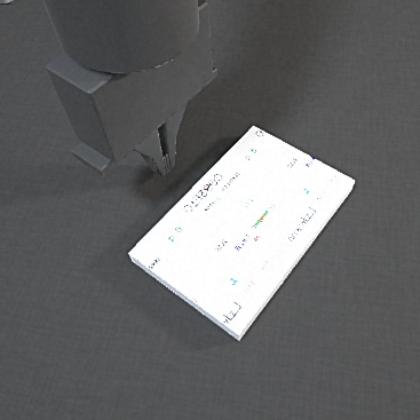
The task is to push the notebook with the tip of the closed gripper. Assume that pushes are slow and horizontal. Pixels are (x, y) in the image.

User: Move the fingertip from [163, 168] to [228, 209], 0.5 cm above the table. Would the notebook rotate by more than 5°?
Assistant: No
